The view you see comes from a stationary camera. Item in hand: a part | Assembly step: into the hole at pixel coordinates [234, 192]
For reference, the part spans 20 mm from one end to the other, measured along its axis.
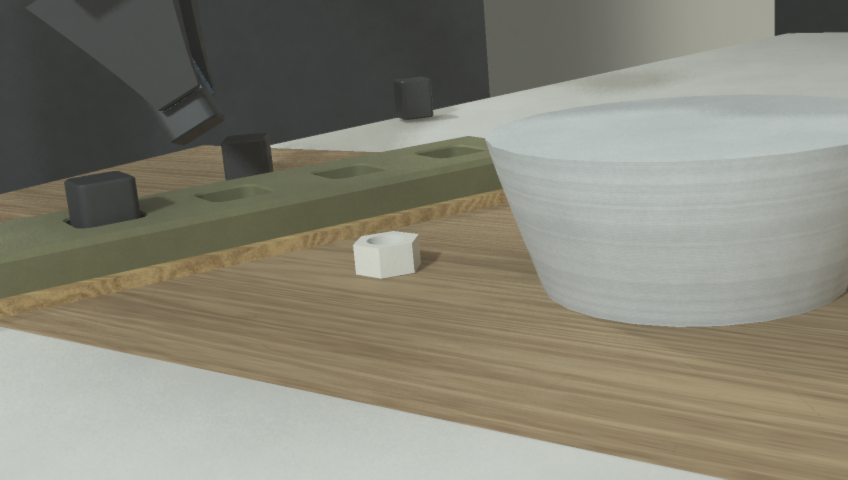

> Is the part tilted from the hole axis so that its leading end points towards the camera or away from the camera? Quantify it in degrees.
towards, 17°
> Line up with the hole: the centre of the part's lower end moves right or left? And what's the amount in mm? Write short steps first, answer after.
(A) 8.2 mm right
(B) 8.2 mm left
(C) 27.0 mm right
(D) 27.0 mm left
Leading end at [199, 131], hole at [234, 192]
Gap along the axis ≈ 18.3 mm
Pushed straight in, it lands at [207, 187]
Its miss has a component of 26.3 px left
Scale that way ≈ 3.19 px/mm
Offset = 26.3 / 3.19 = 8.2 mm
=> A
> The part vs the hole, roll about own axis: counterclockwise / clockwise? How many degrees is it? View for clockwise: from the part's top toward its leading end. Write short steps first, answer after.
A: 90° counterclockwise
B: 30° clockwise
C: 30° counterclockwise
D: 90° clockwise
Across its leading end, its midline runs from [179, 144] to [220, 118]
Matched to the hole, that would run from [178, 142] to [220, 121]
So it's rolled about 30° clockwise
=> B
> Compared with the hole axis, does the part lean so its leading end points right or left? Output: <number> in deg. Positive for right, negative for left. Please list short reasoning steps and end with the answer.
Leading end at [199, 131]
10 mm back along its center line: [183, 104]
If it were straight, that would be at [195, 100]
The difference has a component of 13.2 px left
At about 3.2 px/mm, that's 13.2 / 3.2 = 4.1 mm
Its top leans asin(4.1 / 10) = 24° that way, so its leading end points right
=> 24
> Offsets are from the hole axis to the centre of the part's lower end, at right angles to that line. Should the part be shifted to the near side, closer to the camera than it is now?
Yes
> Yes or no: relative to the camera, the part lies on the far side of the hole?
Yes
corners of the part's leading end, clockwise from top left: [173, 143], [215, 116], [225, 120], [185, 145]
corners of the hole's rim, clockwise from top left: [192, 194], [250, 183], [277, 191], [216, 202]
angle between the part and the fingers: 0°
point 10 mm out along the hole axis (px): [230, 161]
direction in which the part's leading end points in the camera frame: [0.53, 0.85, 0.03]
